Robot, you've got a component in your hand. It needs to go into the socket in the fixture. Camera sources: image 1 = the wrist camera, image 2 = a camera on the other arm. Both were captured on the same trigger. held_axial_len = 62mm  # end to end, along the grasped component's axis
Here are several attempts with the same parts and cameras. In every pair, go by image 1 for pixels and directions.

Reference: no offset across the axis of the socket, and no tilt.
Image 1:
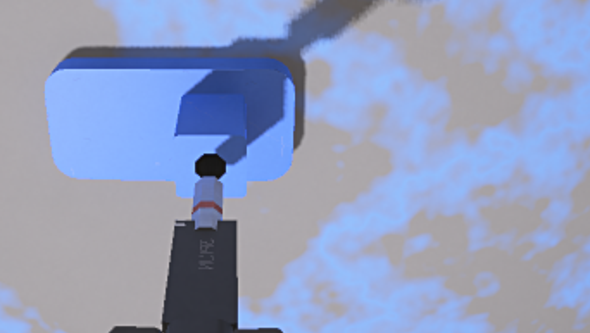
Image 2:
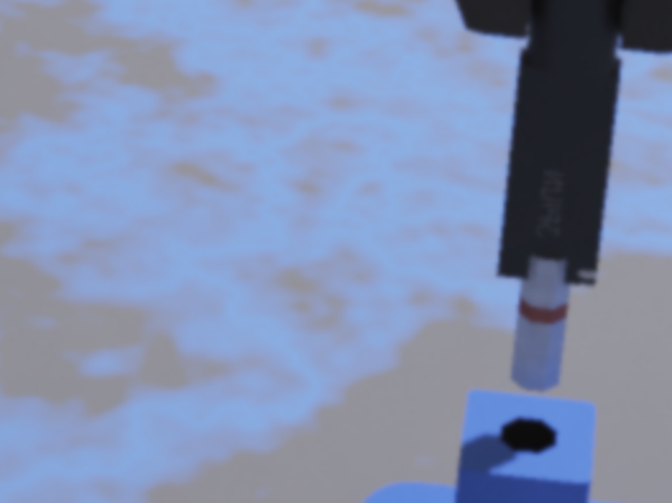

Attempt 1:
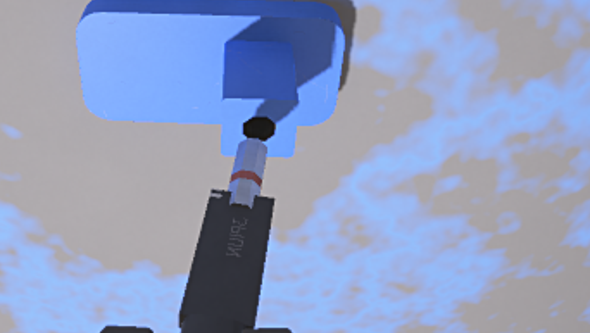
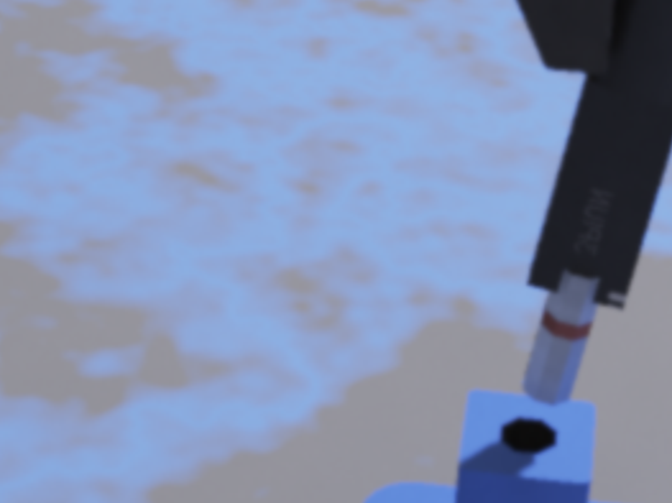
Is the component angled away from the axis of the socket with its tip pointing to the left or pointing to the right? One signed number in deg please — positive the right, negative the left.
8
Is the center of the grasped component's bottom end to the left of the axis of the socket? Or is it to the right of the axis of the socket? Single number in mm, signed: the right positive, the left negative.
-1
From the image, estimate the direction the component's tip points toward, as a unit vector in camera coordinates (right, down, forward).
[0.14, -0.50, 0.85]
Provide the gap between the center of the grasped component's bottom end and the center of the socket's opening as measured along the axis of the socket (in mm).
6

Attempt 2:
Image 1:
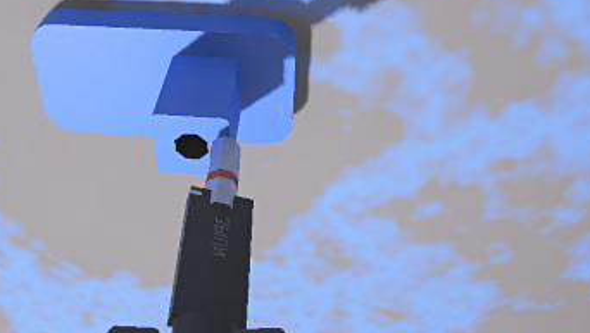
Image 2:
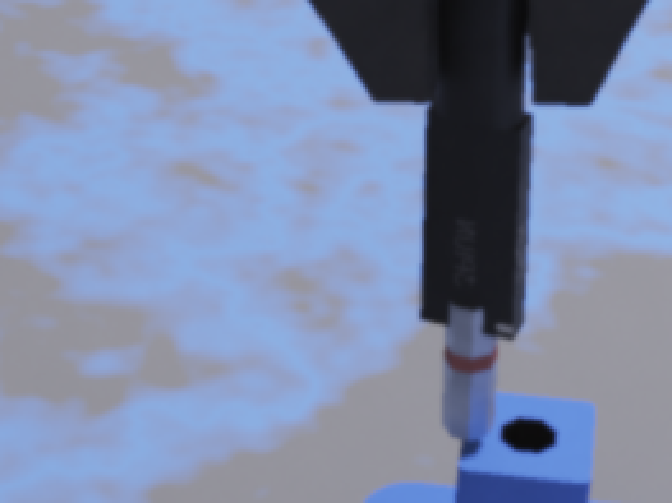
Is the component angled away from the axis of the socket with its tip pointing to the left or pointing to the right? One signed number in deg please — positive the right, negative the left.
-3
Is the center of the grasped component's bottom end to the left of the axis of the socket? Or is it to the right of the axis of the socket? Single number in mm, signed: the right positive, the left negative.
6
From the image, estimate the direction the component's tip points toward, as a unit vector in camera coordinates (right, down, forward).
[0.05, -0.50, 0.86]
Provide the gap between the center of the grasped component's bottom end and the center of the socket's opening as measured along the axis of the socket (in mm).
2

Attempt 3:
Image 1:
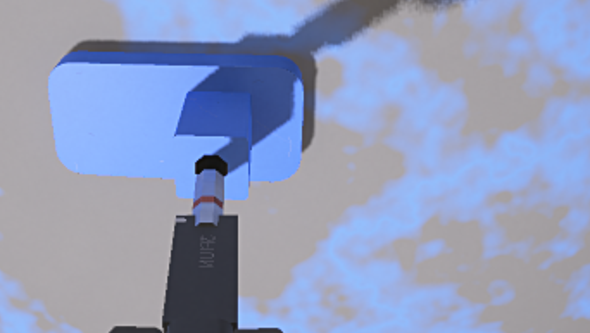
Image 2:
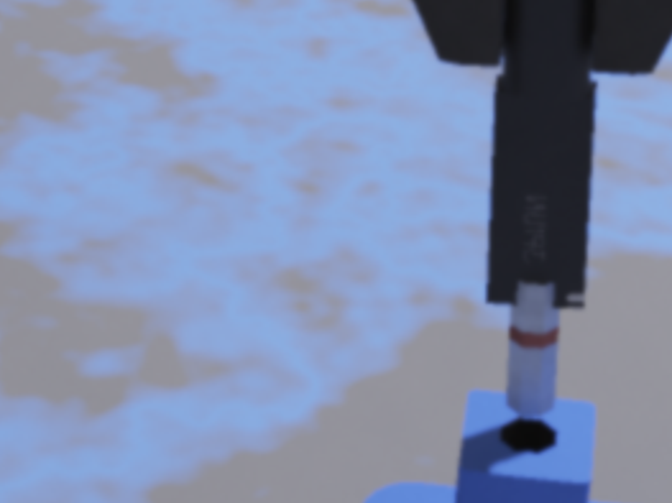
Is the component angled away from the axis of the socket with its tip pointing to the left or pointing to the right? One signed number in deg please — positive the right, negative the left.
-3
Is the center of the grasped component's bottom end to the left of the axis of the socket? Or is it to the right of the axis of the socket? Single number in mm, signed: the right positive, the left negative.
0
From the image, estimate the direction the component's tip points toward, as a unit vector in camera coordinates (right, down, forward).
[0.00, -0.34, 0.94]
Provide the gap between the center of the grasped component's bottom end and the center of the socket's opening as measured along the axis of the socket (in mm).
4
